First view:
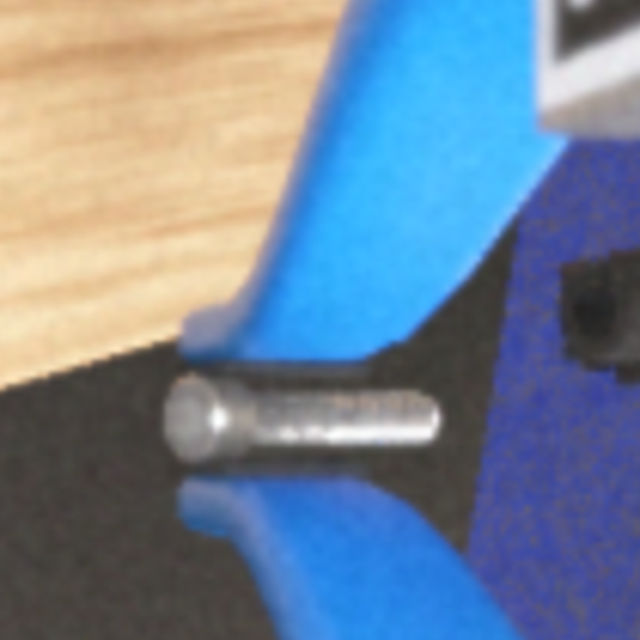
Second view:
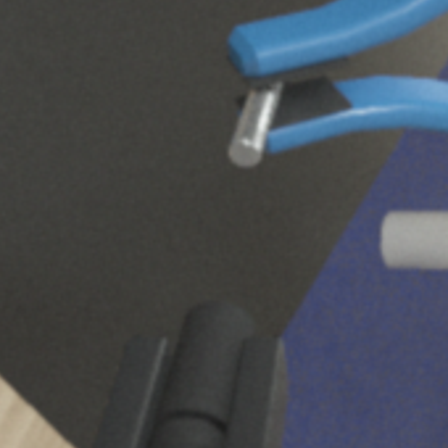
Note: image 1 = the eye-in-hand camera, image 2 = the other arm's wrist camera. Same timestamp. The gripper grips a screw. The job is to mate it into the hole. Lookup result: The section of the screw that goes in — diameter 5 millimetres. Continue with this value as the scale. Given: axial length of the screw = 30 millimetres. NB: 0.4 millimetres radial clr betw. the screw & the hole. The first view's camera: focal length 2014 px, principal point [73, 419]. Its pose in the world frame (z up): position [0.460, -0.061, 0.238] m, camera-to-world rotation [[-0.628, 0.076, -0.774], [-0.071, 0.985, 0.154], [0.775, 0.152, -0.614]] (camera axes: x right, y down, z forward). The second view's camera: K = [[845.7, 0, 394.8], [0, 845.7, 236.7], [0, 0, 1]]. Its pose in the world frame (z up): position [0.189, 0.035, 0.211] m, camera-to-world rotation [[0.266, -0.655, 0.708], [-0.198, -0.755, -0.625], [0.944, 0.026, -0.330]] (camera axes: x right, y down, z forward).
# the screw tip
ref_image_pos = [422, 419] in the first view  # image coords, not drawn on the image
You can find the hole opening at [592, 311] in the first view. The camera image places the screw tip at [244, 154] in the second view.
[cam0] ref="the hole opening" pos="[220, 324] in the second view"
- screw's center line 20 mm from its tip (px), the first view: [273, 419]
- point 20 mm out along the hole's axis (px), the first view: [463, 312]
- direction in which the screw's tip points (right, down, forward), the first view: [0.79, 0.00, 0.61]
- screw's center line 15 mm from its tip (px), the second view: [260, 107]
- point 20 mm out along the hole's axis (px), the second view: [243, 233]
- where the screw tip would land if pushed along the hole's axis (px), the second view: [212, 269]
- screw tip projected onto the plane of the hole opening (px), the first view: [599, 410]
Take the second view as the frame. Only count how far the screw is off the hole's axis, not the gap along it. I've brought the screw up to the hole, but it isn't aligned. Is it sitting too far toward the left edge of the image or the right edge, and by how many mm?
The left edge, 3.0 mm
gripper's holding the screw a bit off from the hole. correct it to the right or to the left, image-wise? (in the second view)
to the right
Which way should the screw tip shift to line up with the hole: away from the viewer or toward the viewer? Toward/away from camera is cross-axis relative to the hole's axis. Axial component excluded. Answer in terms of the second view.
away
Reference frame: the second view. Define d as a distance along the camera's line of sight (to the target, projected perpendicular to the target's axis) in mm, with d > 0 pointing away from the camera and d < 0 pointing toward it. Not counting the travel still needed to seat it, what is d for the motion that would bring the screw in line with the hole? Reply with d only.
10.1
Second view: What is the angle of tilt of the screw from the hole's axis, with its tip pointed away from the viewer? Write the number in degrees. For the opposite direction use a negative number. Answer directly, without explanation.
-2
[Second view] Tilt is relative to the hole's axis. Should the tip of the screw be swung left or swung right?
It should be swung right.
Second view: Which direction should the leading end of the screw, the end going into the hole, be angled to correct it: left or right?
right
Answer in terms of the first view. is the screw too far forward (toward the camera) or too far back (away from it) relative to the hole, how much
too far forward, 0.6 mm
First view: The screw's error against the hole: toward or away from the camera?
Toward
